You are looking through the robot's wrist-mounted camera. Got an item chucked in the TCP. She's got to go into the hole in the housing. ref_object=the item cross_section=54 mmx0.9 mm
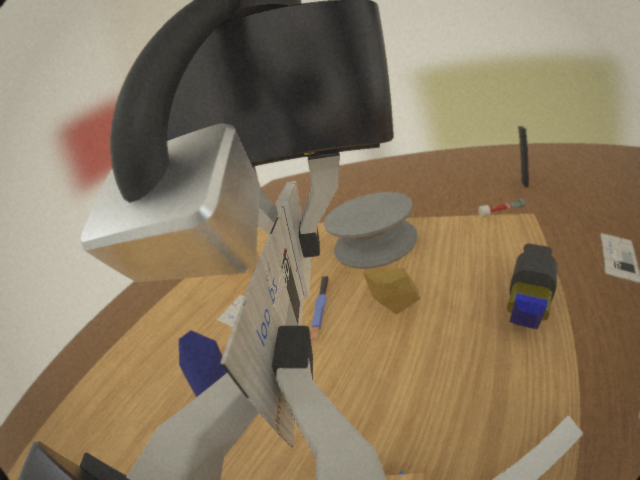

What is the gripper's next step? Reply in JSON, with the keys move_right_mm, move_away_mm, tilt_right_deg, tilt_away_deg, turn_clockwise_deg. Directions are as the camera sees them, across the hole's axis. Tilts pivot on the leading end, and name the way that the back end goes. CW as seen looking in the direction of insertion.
{"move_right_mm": 0.1, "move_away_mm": 0.1, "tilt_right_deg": 0, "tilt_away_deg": 0, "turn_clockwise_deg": 0}
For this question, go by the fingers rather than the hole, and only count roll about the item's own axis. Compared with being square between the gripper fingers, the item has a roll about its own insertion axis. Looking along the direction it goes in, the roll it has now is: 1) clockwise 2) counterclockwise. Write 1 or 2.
2
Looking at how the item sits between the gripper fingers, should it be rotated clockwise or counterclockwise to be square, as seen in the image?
Clockwise
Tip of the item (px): (293, 255)
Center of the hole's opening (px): (293, 255)
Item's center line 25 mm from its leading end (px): (288, 284)
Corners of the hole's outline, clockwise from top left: (281, 208), (284, 208), (304, 294), (301, 294)
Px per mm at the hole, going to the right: 1.9
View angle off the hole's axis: 31 deg
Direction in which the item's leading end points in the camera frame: [-0.01, -0.44, 0.90]
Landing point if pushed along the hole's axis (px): (293, 255)
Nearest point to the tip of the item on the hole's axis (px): (293, 255)
